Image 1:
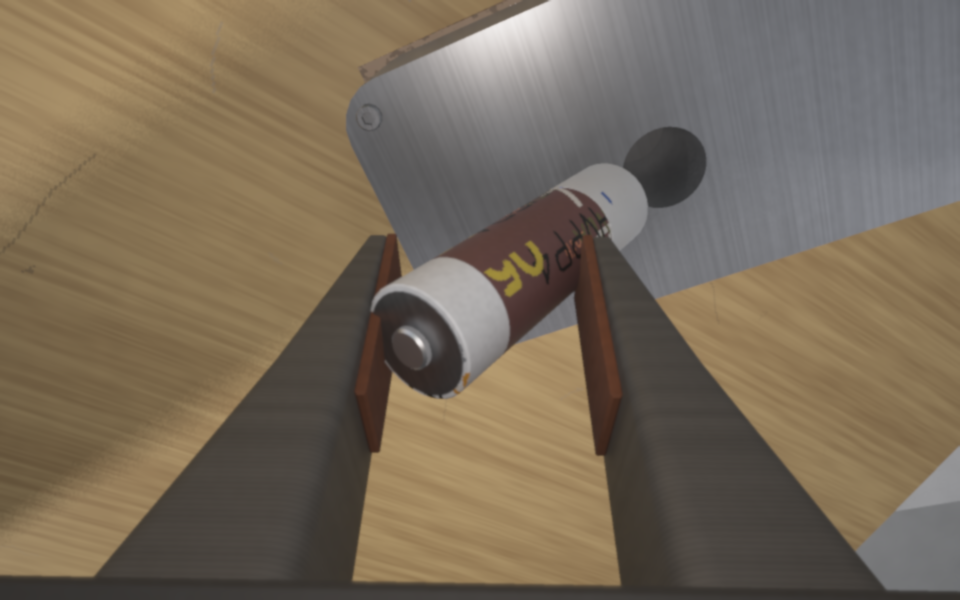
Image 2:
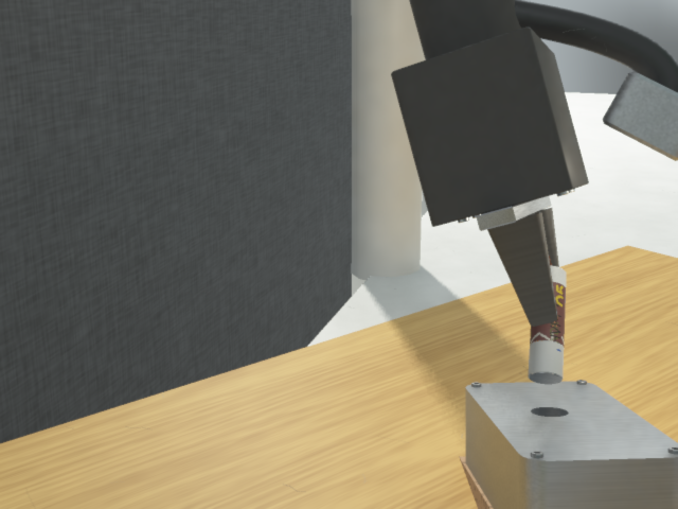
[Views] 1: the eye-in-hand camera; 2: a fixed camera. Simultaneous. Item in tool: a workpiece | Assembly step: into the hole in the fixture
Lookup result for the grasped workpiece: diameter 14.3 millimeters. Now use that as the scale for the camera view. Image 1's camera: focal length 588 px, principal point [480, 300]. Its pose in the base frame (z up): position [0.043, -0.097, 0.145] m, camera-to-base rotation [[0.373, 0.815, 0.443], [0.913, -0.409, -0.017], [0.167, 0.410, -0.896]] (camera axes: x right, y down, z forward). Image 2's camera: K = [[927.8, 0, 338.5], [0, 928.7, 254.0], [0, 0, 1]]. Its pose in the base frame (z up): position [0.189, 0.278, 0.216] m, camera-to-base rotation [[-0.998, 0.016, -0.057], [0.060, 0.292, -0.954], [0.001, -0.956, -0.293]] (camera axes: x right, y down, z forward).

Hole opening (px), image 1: [664, 168]
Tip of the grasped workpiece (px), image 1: [607, 204]
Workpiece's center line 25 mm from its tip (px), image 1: [532, 259]
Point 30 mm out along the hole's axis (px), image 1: [720, 231]
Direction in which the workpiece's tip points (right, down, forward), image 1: [0.57, -0.42, 0.70]
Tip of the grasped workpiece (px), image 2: [545, 378]
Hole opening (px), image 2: [549, 411]
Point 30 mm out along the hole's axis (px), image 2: [550, 339]
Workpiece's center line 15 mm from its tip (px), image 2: [546, 345]
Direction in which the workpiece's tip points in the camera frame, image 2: [-0.14, 0.88, -0.46]
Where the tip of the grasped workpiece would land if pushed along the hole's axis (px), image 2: [545, 404]
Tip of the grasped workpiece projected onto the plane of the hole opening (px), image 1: [597, 184]
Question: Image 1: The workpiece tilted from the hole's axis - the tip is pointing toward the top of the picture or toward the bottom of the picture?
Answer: Up
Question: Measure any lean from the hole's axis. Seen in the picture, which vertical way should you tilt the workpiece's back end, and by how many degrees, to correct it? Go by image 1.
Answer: Up, 1.6°
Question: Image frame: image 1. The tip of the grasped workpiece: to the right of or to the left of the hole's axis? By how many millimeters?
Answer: Left, 11.8 mm
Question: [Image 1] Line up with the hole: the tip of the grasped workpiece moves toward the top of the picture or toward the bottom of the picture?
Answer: Up
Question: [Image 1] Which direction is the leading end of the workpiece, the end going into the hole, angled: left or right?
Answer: right
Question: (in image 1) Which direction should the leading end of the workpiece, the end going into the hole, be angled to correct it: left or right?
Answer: left
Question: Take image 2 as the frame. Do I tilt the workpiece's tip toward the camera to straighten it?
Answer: No.
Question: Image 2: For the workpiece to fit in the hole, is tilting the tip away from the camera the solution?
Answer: Yes
